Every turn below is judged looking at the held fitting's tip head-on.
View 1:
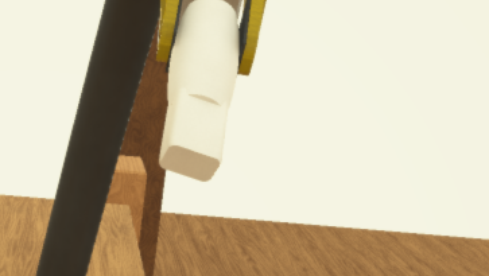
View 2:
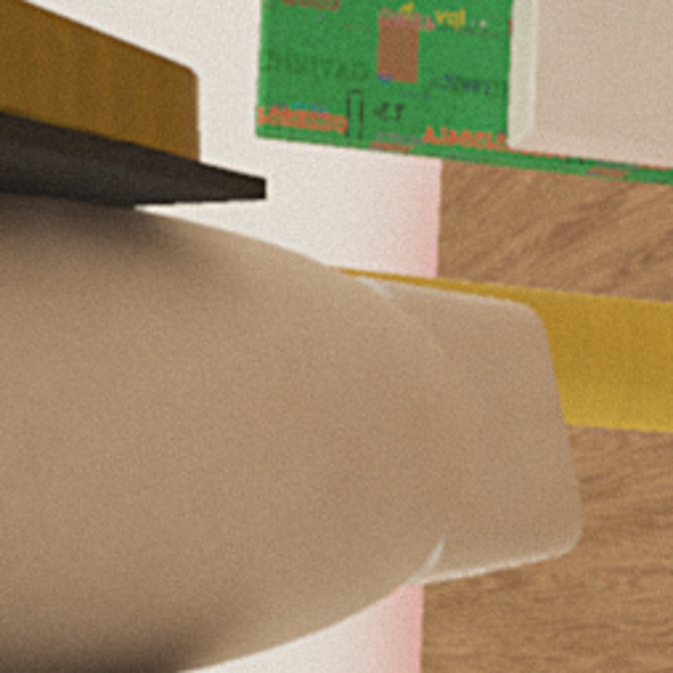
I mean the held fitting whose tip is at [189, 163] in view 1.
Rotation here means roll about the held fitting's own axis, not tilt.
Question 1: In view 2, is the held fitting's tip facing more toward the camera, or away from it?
away
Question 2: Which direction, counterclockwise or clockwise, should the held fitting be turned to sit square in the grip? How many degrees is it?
counterclockwise, 12°
